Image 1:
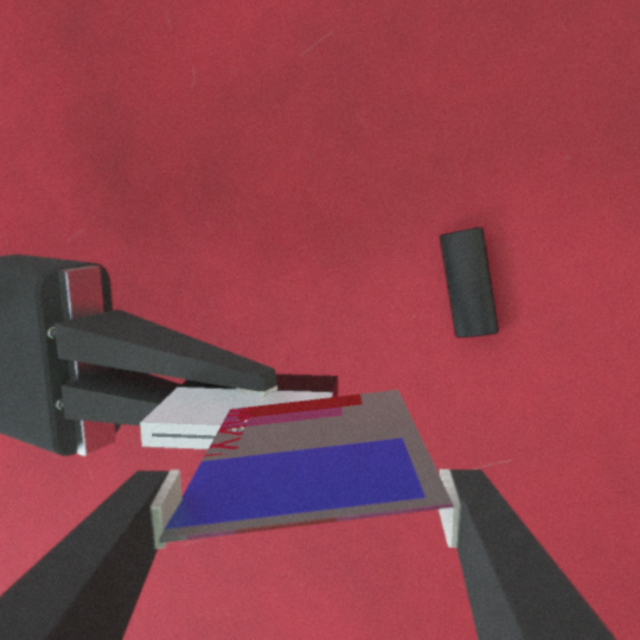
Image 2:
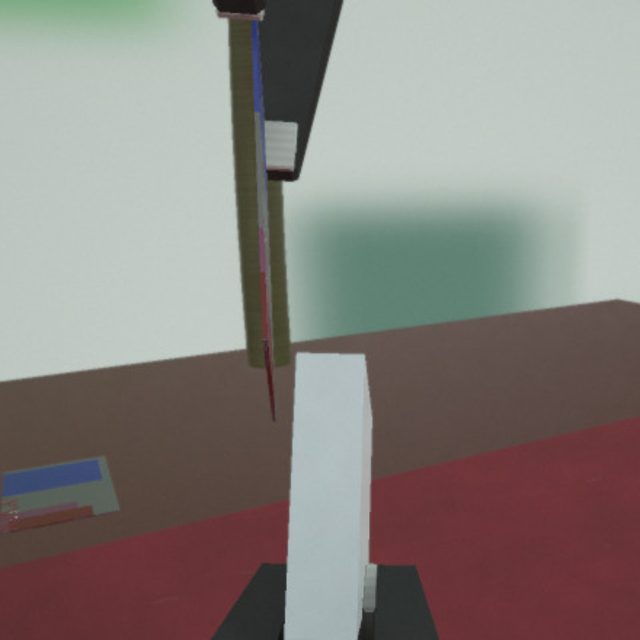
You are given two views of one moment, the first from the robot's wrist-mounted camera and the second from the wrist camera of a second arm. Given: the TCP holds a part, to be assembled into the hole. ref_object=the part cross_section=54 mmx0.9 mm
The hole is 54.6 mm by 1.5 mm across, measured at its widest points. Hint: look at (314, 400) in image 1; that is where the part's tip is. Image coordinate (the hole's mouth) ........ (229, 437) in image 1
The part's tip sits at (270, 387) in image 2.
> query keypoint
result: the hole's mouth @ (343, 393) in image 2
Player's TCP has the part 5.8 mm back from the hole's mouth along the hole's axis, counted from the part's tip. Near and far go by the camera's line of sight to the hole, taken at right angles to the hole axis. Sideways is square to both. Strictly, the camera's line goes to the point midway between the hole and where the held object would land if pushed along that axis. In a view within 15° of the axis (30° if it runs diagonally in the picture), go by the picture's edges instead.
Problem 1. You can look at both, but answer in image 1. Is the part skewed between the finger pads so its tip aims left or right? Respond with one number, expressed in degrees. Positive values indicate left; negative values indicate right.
+2
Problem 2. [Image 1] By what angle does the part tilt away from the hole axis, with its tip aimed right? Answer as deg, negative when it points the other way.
-4
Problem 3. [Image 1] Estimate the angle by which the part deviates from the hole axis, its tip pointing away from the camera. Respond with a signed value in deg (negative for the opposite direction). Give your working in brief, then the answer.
If it were straight, the part would be seen about 23° from end-on
It's seen about 15° from end-on
Its tail end leans 23 - 15 = 8° closer to the camera, so its tip points farther from the camera
Answer: +8
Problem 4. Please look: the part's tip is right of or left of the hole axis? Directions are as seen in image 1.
Right
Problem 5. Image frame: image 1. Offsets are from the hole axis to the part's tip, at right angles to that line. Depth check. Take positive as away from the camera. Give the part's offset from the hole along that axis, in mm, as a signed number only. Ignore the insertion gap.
-29.1
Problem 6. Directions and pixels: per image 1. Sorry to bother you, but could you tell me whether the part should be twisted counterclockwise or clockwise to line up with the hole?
Clockwise
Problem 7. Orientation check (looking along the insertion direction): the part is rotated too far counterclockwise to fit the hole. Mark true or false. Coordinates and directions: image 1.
True
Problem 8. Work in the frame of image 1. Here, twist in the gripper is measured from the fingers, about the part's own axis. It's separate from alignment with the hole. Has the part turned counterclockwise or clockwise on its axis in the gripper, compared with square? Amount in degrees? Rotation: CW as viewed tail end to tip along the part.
Counterclockwise, 6°
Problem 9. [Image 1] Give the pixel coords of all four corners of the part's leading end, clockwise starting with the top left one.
(234, 408), (393, 389), (394, 392), (234, 410)
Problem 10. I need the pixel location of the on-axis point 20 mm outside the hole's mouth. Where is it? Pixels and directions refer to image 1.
(211, 465)
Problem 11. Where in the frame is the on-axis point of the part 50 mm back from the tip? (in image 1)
(311, 454)
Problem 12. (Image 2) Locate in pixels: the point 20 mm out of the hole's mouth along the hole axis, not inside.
(347, 278)
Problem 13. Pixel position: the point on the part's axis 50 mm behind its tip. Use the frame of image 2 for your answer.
(262, 177)
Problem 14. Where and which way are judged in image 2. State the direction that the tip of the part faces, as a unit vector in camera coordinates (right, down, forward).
[0.09, 0.95, -0.29]
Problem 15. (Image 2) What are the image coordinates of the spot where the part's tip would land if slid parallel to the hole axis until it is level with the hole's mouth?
(269, 415)
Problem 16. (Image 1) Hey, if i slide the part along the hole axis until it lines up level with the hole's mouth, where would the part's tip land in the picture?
(317, 394)
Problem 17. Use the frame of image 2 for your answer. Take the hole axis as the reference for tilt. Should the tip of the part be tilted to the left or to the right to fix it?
The tip should be tilted to the left.
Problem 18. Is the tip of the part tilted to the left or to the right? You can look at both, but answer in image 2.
The tip is tilted to the right.
